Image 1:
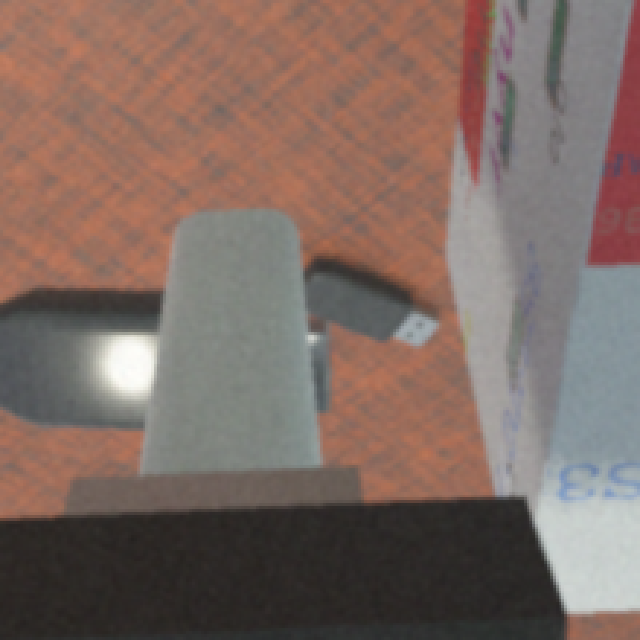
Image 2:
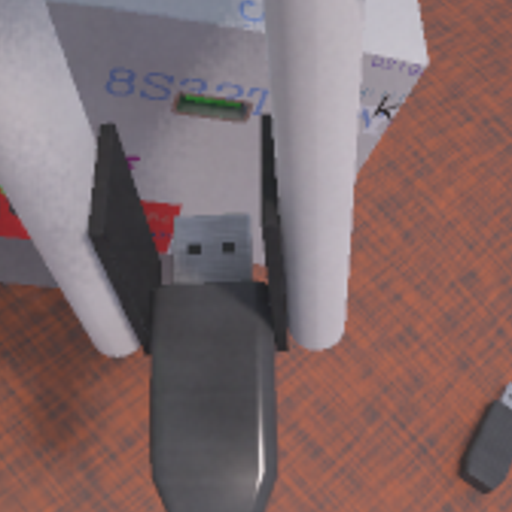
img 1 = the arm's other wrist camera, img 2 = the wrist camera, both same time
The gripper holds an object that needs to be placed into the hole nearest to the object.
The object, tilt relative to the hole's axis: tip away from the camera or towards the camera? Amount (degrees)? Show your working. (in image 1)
If it were straight, the object would be seen about 88° from end-on
It's seen about 96° from end-on
Its tail end leans 96 - 88 = 8° away from the camera, so its tip points towards the camera
=> towards, 8 deg

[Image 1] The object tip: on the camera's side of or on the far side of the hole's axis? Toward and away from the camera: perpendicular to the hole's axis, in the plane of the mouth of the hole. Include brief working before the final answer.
Image 1: tip at (329, 366), hole at (515, 344)
Image 2: tip at (213, 219), hole at (212, 107)
Let g be the gap along the axis, d the offset away from image 1's camera, and s the offset downward in image 1
s ≈ 1.8 mm
In image 1 it looks 24.1 mm out along the axis: 0.98 g + 0.19 d = 24.1
In image 2 it looks 0.7 mm across the axis (right is positive): 0.58 d + 0.81 s = 0.7
Solving: g = 24.8 mm, d = -1.3 mm
=> camera's side

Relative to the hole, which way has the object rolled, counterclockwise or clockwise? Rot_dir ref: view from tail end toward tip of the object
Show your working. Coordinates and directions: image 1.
Across its tip, its midline runs from (328, 325) to (330, 405)
Matched to the hole, that would run from (327, 333) to (332, 396)
So it's rolled about 18° counterclockwise
=> counterclockwise

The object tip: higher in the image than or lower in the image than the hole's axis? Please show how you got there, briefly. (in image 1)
Tip at (329, 366), hole at (515, 344)
Gap along the axis ≈ 24.9 mm
Pushed straight in, it lands at (518, 357)
Its miss has a component of 13.7 px down in the image
Scale that way ≈ 7.59 px/mm
Offset = 13.7 / 7.59 = 1.8 mm
=> lower

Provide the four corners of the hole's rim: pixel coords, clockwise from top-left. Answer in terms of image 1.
(516, 298), (523, 324), (513, 388), (507, 362)

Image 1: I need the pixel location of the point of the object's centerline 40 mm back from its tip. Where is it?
(38, 356)

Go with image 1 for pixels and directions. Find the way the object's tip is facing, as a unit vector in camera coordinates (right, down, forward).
[0.99, 0.02, -0.15]

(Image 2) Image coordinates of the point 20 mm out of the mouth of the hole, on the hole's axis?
(209, 201)

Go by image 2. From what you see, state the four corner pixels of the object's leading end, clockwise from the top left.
(173, 216), (250, 212), (252, 223), (177, 227)

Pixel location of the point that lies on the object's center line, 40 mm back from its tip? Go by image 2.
(215, 475)

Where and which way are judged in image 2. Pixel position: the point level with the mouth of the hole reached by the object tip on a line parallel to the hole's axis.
(216, 99)

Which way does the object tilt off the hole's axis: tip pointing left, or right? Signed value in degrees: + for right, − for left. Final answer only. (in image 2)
-1
